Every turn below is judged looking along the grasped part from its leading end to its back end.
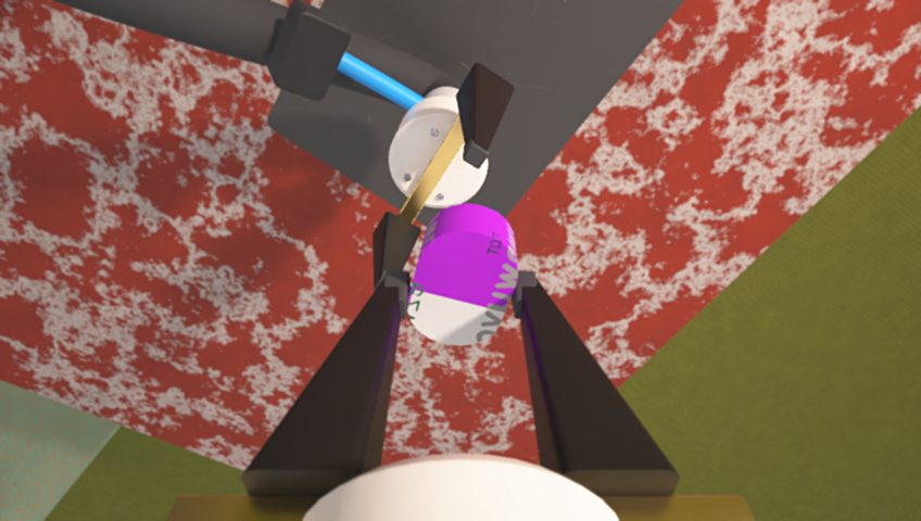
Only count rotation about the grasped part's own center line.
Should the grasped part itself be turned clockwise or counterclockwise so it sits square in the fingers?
Clockwise
